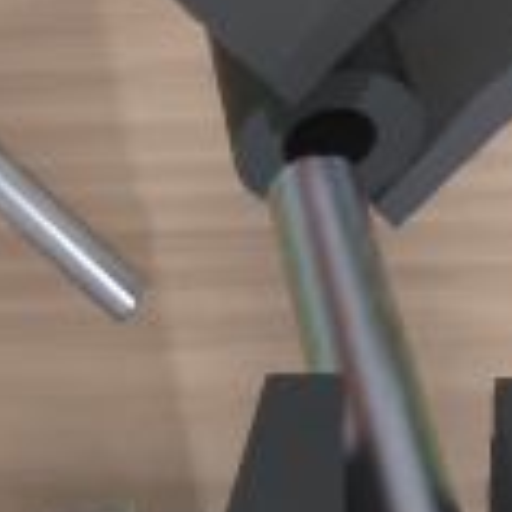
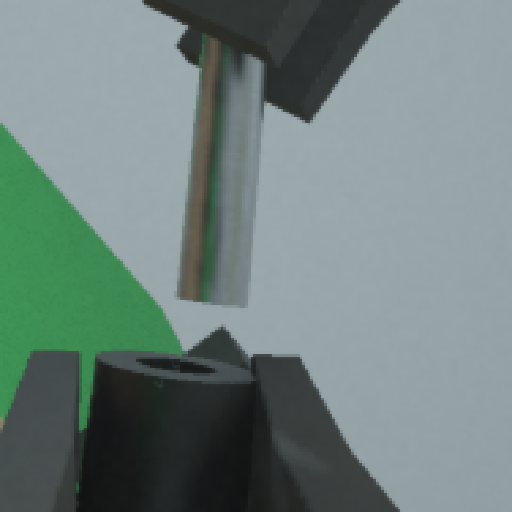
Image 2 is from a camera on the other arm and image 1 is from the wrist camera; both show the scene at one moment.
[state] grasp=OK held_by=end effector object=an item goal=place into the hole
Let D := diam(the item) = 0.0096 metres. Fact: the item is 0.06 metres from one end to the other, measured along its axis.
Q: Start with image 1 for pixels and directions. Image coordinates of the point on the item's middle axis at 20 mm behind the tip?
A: (359, 359)
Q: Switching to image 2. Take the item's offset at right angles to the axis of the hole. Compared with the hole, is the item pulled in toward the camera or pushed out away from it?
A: Pushed out
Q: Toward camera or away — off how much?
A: 2 mm away from the camera.
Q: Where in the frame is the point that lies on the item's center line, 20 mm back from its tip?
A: (225, 151)
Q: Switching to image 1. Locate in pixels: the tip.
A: (313, 188)
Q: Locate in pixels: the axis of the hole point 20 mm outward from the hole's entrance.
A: (374, 295)
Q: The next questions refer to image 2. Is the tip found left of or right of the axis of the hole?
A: Right
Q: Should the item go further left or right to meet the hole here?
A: left
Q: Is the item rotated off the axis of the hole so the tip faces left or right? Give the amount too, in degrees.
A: 0°
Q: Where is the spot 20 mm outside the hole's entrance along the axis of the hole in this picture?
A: (192, 207)
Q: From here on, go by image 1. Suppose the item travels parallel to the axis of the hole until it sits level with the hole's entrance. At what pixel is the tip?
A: (298, 130)
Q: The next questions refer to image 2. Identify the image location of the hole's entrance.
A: (176, 365)
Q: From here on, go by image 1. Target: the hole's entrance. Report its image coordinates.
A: (330, 142)
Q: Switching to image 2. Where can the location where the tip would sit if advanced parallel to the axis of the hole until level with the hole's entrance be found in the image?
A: (205, 366)
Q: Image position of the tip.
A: (211, 301)
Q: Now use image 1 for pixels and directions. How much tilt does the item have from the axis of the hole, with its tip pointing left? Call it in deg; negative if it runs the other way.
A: 0
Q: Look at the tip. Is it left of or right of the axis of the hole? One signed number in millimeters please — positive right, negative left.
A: -3
